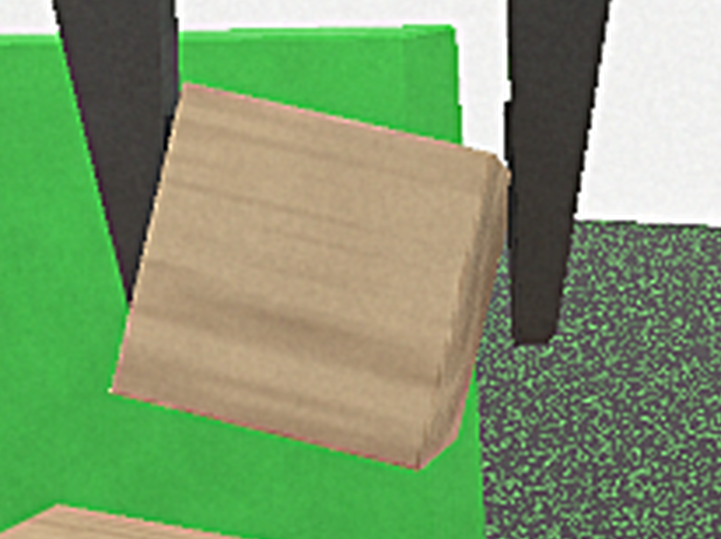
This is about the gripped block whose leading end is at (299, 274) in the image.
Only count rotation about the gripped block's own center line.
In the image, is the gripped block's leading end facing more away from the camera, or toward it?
toward
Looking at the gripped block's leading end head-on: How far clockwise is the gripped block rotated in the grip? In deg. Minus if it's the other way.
15.8
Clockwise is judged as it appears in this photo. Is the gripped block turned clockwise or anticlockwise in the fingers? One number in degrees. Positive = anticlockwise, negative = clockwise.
-15.8
